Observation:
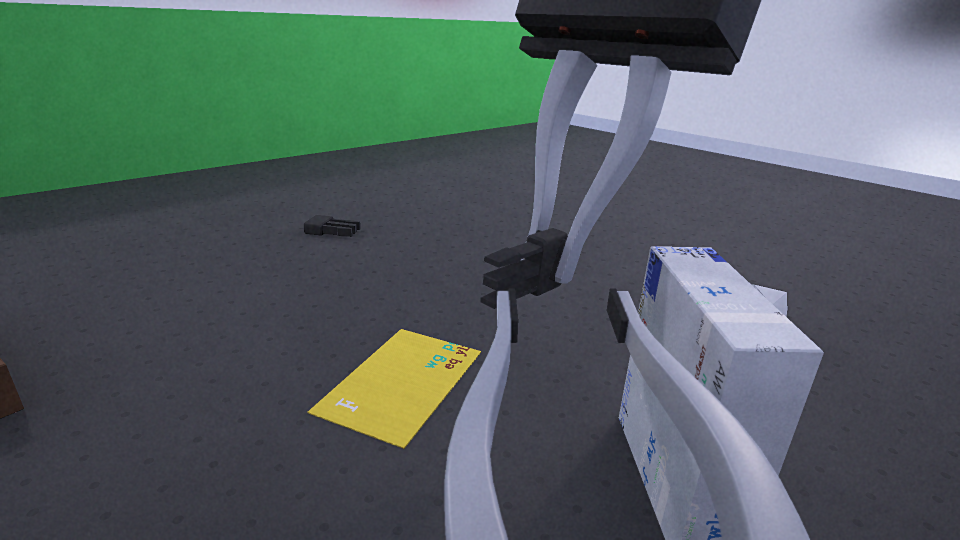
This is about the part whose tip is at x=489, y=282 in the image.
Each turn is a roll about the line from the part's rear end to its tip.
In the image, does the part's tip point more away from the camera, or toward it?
toward
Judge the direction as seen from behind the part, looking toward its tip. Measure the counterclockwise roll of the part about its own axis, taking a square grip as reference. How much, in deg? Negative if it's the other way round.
1
